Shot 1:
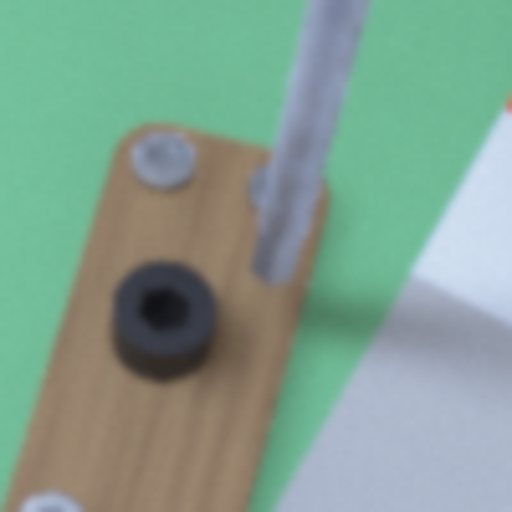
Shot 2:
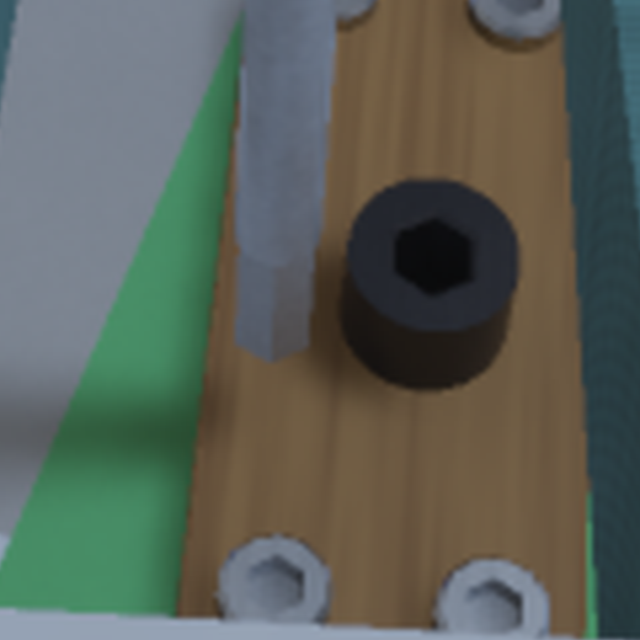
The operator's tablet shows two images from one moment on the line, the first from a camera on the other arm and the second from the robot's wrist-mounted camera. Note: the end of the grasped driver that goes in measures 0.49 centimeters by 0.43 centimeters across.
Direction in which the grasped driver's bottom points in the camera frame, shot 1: [0.00, 0.28, 0.96]
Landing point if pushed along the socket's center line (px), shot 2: (271, 339)
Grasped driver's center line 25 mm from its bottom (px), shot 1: (301, 152)
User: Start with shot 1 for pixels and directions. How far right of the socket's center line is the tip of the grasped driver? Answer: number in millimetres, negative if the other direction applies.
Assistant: 10.0
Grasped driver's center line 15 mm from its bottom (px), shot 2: (281, 175)
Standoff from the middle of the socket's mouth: 1.1 mm
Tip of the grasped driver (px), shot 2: (272, 329)
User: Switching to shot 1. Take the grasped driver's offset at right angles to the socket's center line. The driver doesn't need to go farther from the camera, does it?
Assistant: No, it doesn't.
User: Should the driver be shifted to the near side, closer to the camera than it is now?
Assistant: Yes
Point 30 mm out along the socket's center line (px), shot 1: (180, 156)
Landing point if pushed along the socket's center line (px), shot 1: (271, 270)
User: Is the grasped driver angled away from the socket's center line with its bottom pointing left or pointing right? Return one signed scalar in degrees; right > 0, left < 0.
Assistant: -1
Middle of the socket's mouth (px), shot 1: (164, 306)
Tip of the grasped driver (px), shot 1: (272, 265)
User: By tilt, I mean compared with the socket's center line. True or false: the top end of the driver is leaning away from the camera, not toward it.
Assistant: False
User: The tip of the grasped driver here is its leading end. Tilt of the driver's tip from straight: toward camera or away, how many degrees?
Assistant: Away, 3°
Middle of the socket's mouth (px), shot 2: (434, 252)
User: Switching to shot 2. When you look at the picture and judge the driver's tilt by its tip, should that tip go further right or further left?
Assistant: The tip should go further left.
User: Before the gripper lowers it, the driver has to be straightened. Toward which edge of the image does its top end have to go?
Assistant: Right
